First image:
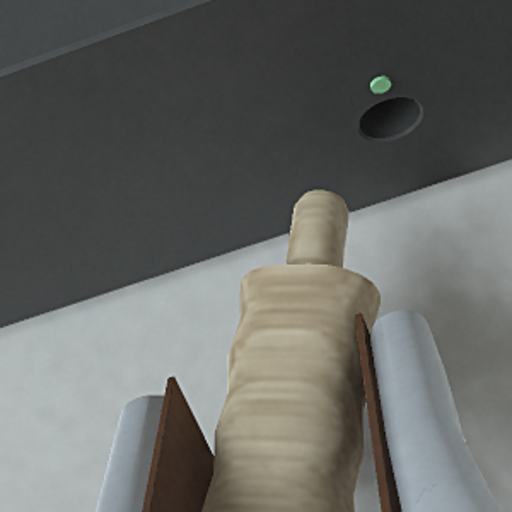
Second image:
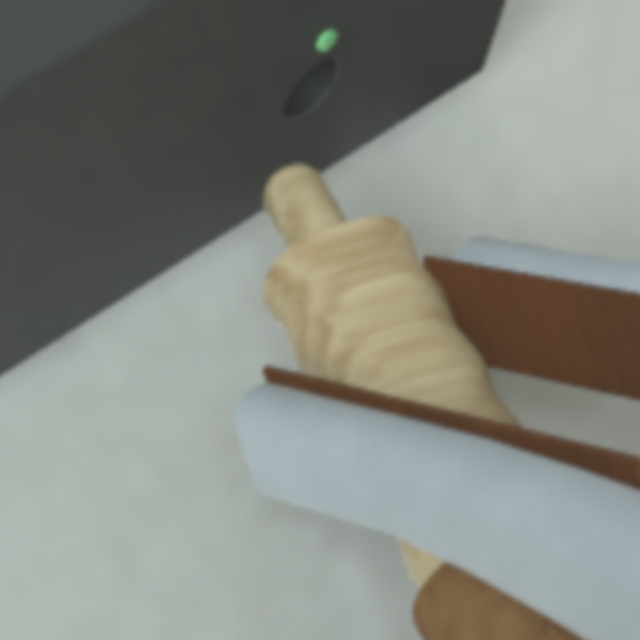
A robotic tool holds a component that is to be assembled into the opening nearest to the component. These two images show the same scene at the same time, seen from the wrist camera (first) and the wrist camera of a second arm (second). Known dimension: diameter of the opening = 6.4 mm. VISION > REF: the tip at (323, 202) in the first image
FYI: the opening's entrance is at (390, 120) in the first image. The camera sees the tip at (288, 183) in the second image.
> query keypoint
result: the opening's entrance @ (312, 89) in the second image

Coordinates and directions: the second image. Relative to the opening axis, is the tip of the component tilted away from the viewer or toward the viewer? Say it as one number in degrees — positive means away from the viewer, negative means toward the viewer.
15
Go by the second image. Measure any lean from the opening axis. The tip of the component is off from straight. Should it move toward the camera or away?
toward
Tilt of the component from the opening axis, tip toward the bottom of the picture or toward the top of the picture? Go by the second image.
Up
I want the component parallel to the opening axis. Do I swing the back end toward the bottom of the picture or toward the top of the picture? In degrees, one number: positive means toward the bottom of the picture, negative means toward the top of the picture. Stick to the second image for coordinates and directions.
-14
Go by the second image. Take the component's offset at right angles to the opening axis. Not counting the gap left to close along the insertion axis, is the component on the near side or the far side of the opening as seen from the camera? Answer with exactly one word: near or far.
near
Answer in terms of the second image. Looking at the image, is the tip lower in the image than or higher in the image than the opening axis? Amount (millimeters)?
7.4 mm lower
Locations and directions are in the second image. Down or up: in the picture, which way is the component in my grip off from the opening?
down
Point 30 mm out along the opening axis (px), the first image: (479, 380)
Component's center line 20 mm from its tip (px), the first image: (297, 385)
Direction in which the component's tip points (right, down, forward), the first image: [0.14, -0.89, 0.44]
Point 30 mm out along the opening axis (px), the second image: (550, 297)
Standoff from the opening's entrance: 6.6 mm
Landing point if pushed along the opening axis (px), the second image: (238, 138)
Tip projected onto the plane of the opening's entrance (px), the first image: (308, 151)
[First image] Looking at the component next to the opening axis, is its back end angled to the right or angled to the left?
Left
